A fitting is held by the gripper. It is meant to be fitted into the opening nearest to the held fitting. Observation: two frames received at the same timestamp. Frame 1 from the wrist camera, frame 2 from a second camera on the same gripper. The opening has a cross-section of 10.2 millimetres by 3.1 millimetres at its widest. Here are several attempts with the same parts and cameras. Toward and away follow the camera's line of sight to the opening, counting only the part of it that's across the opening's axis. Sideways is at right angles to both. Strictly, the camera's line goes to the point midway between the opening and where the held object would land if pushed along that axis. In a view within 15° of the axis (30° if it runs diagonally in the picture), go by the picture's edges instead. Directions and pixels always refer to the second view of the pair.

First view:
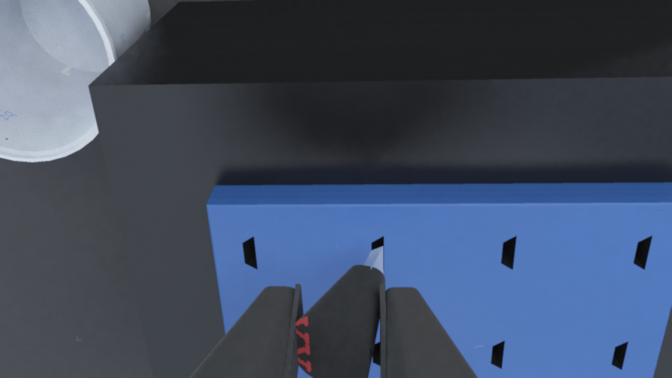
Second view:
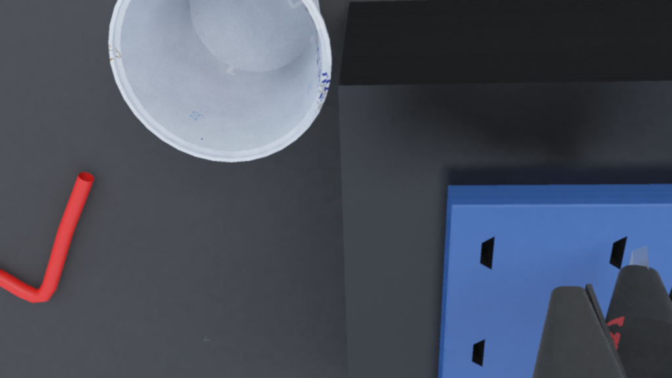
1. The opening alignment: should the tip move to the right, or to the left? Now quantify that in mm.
Left, 2.8 mm
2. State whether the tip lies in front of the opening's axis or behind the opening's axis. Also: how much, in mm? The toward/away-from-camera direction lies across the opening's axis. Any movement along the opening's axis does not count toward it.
In front, 4.4 mm
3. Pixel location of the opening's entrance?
(617, 253)
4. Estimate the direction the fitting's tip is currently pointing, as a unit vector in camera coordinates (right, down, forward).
[0.33, -0.46, 0.82]

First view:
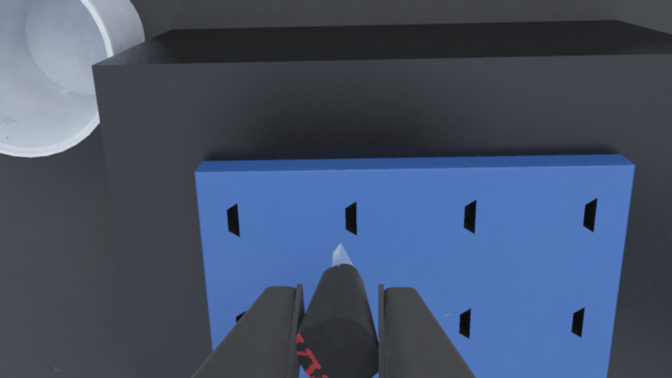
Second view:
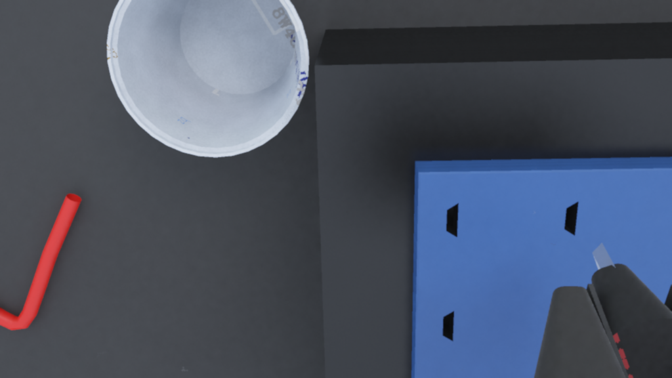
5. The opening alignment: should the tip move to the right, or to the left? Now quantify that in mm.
Right, 1.6 mm
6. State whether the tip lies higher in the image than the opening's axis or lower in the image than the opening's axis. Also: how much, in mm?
Higher, 1.0 mm
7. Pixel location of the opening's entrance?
(571, 218)
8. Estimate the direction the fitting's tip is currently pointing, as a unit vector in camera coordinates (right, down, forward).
[0.05, -0.48, 0.88]

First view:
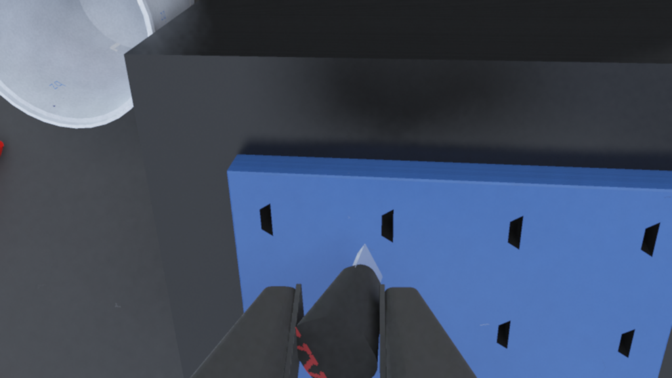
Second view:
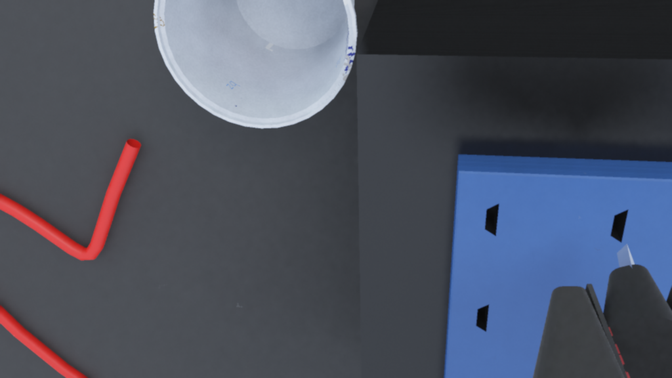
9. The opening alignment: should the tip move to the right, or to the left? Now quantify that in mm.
Right, 1.3 mm
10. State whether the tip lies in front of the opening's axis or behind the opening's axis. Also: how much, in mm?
In front, 3.4 mm
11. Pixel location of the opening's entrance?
(618, 226)
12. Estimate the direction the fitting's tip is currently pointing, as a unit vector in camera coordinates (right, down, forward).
[0.25, -0.47, 0.85]
